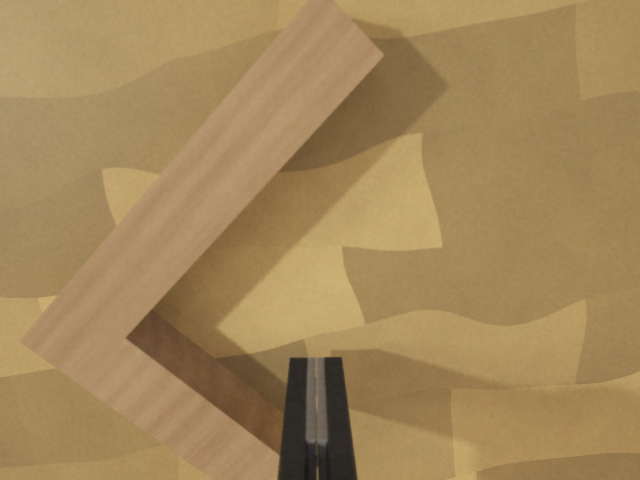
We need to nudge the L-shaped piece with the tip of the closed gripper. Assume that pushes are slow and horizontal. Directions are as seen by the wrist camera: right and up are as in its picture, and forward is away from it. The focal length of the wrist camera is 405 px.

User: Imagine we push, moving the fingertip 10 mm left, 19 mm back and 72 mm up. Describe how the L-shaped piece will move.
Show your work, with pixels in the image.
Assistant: The push goes from (316, 385) to (272, 95).
In the image, it goes mostly up.
The center of mass is at (197, 277).
The push's line passes right of the center of mass.
Pushing up, right of the center of mass, turns it counterclockwise.
Answer: It slides, and turns counterclockwise by about 15° (seen from above).

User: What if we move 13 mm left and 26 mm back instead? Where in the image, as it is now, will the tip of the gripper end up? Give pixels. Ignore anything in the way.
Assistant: (252, 431)

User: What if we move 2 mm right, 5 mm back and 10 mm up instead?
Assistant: (322, 353)

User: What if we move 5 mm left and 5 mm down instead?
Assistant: (298, 405)

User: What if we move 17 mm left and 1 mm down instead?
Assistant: (254, 387)
